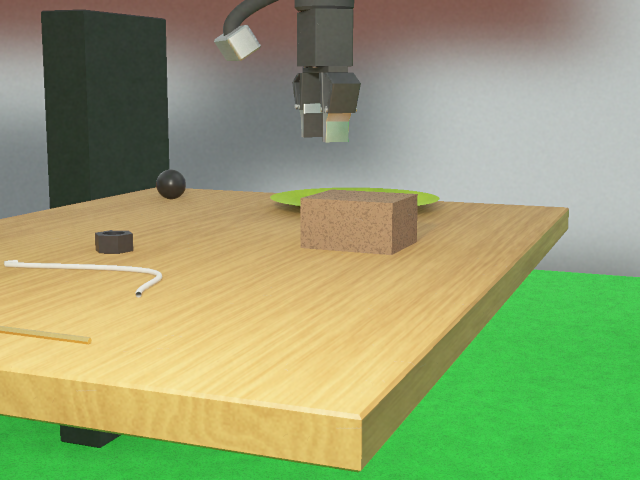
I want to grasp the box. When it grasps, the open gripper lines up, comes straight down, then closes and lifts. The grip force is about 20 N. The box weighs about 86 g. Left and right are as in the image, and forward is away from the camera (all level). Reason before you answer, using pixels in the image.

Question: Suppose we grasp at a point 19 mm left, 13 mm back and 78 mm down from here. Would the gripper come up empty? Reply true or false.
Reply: Open fingertips: [295, 216] and [313, 226]
Their height above the table: 25 mm
Way in: clear.
The fingers overlap it by 23 mm from their tips.
They meet a corner or a slope.
That's too steep for friction to hold.
Answer: true
